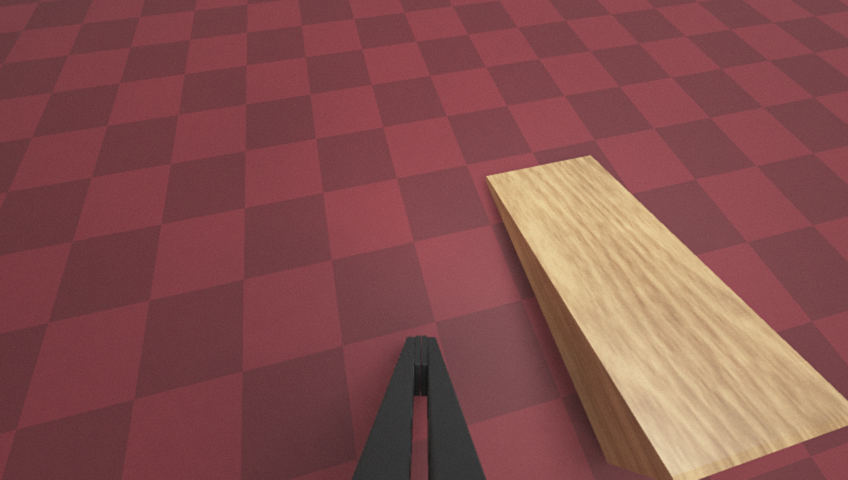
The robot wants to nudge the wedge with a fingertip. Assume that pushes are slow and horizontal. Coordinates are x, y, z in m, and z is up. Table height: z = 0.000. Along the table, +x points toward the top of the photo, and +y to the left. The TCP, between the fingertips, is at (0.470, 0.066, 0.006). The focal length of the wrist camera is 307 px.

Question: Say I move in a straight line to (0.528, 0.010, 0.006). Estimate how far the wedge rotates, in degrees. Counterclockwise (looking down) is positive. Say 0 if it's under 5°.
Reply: -24

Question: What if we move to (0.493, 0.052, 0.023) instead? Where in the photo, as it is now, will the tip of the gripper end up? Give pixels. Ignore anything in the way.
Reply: (465, 271)

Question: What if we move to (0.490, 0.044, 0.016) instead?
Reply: (485, 286)
